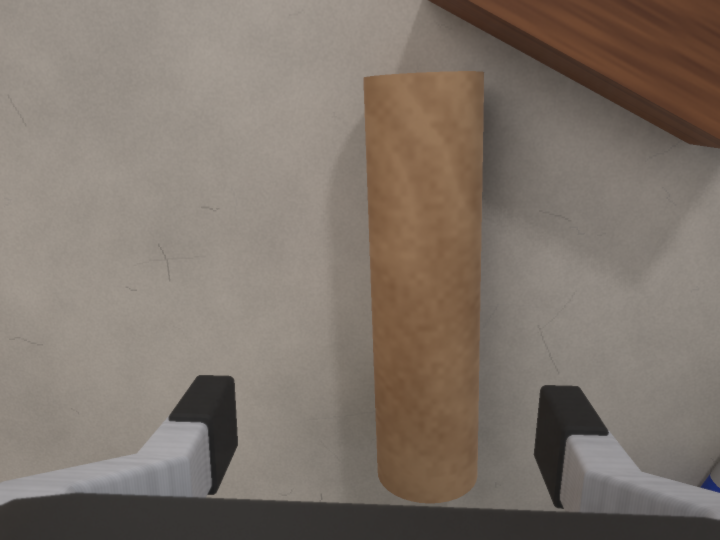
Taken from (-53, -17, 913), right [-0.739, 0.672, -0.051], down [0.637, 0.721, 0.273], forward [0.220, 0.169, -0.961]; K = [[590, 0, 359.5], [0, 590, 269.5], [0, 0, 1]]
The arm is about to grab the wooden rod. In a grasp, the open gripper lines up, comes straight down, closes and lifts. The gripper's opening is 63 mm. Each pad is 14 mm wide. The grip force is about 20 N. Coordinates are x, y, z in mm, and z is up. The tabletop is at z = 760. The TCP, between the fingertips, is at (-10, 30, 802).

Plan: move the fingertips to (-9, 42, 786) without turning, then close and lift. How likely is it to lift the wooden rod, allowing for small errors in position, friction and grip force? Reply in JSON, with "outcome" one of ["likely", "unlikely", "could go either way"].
{"outcome": "unlikely"}
